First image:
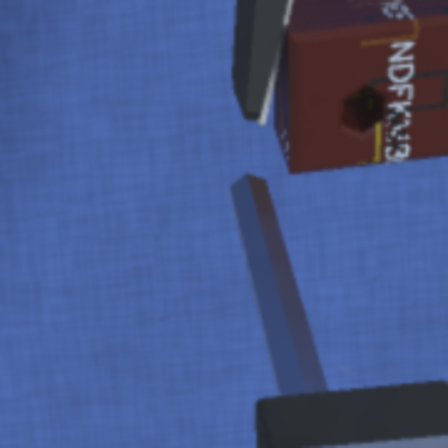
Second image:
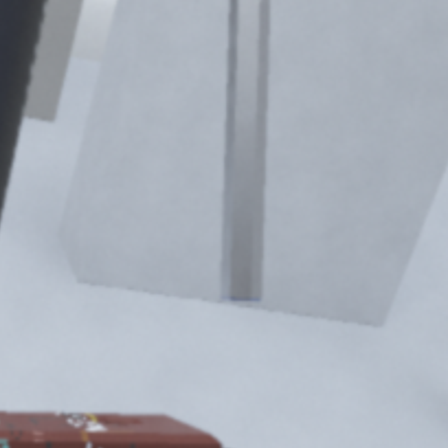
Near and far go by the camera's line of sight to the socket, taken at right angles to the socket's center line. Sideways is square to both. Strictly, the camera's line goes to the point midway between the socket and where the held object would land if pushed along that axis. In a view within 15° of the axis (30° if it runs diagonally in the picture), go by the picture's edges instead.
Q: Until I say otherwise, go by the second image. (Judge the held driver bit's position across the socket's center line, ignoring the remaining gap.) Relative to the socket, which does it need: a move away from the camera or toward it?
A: toward

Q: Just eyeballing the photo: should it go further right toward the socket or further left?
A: It should go further left.
